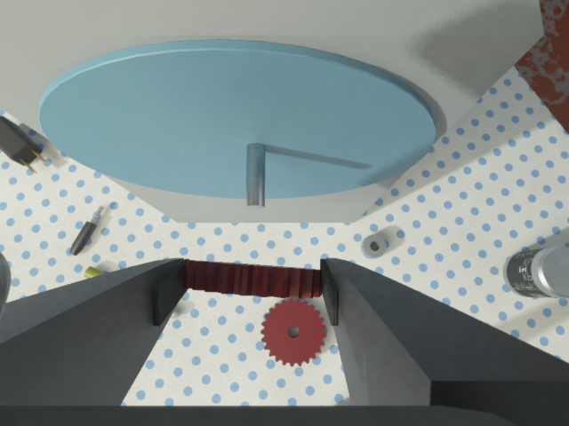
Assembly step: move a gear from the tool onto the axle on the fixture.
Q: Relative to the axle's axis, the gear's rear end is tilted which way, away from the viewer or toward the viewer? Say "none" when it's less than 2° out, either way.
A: Away
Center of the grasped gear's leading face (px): [254, 264]
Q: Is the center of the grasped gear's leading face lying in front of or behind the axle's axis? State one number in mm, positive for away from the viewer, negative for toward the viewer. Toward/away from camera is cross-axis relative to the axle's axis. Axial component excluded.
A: 8.2
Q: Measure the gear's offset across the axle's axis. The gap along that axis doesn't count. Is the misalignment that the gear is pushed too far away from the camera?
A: Yes
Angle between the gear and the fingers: 76°
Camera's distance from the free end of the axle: 15.6 cm
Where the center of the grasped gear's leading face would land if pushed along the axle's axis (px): [255, 211]
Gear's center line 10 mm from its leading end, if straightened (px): [254, 289]
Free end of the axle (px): [255, 207]
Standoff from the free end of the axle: 22.3 mm
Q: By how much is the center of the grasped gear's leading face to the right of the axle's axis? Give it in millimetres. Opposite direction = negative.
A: 0.3
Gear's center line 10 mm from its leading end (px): [252, 289]
